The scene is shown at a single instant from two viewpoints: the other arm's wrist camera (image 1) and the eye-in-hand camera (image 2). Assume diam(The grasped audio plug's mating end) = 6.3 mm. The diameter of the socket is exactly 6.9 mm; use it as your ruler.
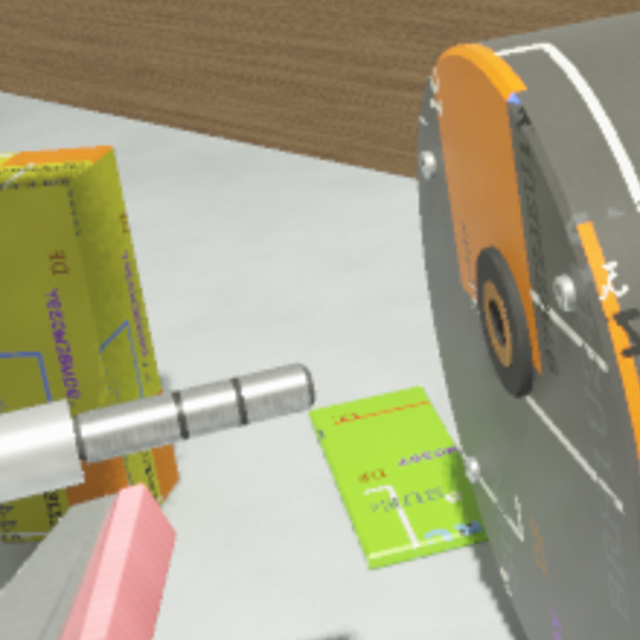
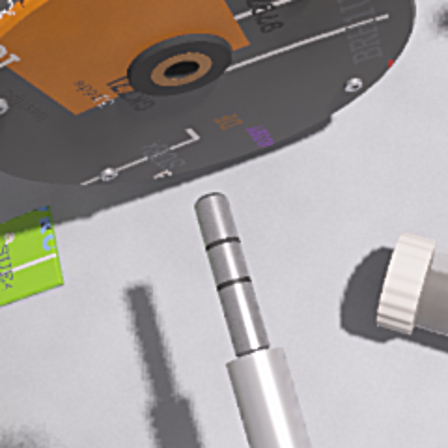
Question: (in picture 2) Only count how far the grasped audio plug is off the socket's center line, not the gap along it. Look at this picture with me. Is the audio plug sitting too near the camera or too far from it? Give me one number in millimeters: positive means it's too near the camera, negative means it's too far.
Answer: -3.4 mm

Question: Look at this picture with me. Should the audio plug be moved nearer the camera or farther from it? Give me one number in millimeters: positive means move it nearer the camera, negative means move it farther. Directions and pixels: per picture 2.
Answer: +3.4 mm

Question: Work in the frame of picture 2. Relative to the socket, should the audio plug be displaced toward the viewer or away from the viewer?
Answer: Toward the viewer

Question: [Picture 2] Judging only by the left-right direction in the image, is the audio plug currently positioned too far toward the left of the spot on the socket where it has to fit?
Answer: Yes
